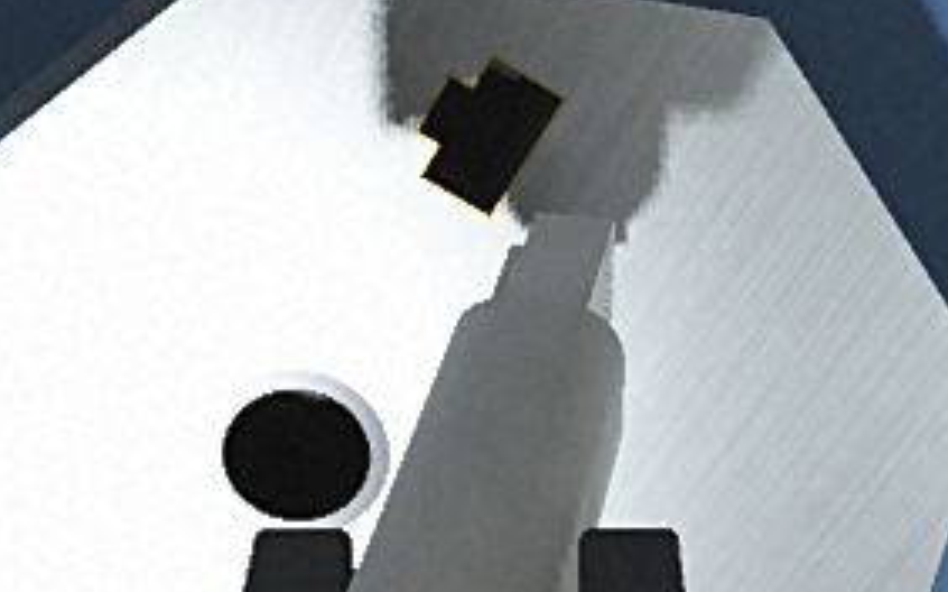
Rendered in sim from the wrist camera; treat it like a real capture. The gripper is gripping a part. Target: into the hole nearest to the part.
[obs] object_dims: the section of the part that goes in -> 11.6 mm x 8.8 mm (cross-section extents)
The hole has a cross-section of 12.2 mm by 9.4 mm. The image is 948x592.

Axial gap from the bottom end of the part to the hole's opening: 9.4 mm
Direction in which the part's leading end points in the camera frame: [0.21, -0.68, 0.70]
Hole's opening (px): [491, 138]
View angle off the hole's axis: 17°
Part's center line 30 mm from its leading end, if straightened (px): [618, 428]

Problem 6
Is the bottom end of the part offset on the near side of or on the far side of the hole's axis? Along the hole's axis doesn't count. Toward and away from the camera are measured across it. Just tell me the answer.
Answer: Far side

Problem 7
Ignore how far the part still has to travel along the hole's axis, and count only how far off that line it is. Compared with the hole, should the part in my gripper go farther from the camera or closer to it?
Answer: It should go closer to the camera.

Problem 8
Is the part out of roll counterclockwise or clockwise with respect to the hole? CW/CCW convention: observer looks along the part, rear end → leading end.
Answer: Counterclockwise

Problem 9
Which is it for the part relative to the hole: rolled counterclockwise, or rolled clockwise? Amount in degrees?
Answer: Counterclockwise, 32°

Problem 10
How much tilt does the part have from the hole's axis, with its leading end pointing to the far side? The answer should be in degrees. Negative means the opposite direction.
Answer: -10
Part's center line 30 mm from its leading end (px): [498, 508]
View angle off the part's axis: 36°

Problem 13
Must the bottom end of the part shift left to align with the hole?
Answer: Yes

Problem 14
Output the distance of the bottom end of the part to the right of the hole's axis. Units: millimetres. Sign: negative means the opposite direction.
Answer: 4.3
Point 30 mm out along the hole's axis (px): [514, 260]
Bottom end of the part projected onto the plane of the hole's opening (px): [565, 235]

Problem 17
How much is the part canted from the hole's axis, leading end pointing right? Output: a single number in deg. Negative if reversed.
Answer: 19

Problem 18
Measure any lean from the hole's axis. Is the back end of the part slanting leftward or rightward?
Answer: It slants leftward.
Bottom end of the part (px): [575, 273]
